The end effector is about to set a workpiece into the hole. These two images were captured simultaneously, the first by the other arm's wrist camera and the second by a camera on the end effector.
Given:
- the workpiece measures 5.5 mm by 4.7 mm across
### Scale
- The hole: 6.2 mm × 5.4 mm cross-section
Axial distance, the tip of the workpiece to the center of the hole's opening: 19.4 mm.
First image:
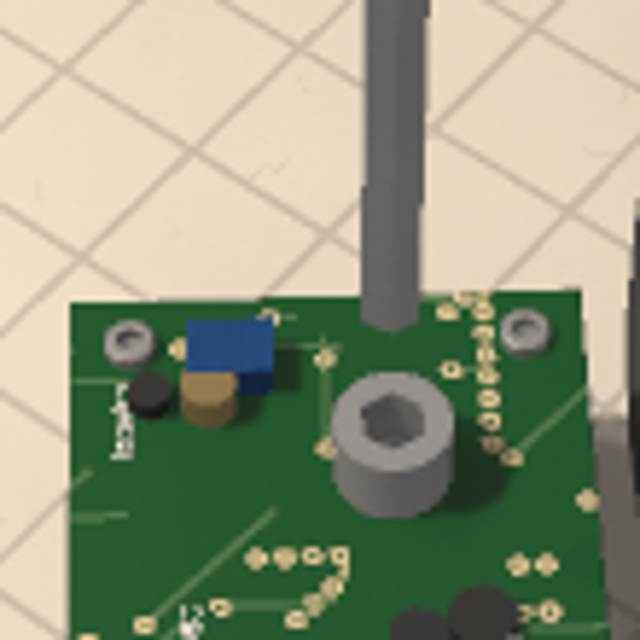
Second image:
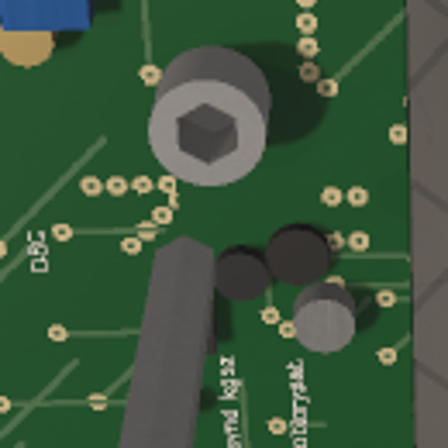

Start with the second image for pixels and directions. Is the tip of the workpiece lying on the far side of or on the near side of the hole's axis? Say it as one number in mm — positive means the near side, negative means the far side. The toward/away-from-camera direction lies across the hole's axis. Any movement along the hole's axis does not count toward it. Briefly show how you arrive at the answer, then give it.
The second image: tip at [186, 262], hole at [207, 133]
The first image: tip at [390, 309], hole at [392, 420]
Let g be the gap along the axis, d the offset away from the second image's camera, and s the offset to the right in the second image
s ≈ 0.2 mm
In the second image it looks 10.7 mm out along the axis: 0.44 g + 0.9 d = 10.7
In the first image it looks 9.1 mm out along the axis: 0.57 g - 0.81 d - 0.15 s = 9.1
Solving: g = 19.4 mm, d = 2.4 mm
So: -2.4

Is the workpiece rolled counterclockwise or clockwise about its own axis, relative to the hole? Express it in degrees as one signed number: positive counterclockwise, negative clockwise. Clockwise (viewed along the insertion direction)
-1

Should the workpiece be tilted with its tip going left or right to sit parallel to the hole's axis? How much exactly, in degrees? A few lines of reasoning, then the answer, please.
Tip at [186, 262]
20 mm back along its center line: [164, 396]
If it were straight, that would be at [162, 395]
The difference has a component of 2.5 px right
At about 13.64 px/mm, that's 2.5 / 13.64 = 0.2 mm
Its back end leans asin(0.2 / 20) = 1° that way, so its tip points left
So: right, 1°

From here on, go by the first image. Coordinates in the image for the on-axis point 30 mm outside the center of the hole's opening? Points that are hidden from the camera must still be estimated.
[394, 205]

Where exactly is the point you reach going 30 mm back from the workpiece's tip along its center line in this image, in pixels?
[394, 71]

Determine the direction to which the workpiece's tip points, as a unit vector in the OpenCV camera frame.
[-0.02, 0.55, 0.84]

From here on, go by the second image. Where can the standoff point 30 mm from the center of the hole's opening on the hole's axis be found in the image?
[176, 302]

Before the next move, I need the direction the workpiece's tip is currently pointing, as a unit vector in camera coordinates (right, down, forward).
[-0.02, -0.49, 0.87]

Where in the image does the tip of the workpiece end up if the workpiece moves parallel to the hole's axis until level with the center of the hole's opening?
[205, 157]

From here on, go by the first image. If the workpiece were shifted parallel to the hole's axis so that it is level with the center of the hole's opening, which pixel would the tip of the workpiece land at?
[389, 443]

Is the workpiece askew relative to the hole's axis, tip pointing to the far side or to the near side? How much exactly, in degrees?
0°
